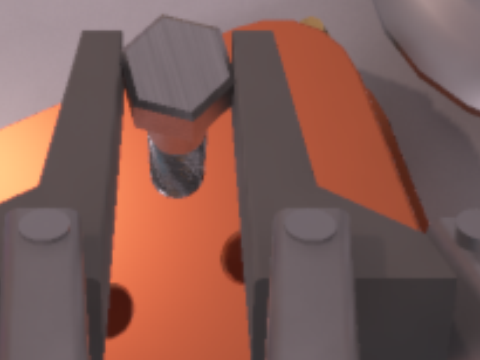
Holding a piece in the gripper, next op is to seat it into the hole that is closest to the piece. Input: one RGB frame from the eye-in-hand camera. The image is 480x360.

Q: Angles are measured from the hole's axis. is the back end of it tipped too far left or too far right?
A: right
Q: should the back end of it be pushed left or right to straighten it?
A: left
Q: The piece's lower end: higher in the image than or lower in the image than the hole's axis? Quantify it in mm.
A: higher, 4 mm
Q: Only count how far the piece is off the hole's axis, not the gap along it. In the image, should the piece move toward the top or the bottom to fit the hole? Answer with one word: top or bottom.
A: bottom
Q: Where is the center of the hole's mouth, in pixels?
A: (248, 256)
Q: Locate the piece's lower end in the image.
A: (177, 173)
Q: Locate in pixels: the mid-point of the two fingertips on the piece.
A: (177, 69)
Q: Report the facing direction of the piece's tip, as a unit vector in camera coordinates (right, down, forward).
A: [0.00, 0.49, 0.87]
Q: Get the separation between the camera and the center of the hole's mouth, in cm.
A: 19.8 cm
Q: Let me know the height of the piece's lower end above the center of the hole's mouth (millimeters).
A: 30 mm
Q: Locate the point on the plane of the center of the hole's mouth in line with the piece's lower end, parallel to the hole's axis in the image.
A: (245, 232)
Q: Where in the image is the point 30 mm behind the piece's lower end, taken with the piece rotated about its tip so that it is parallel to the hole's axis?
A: (87, 95)
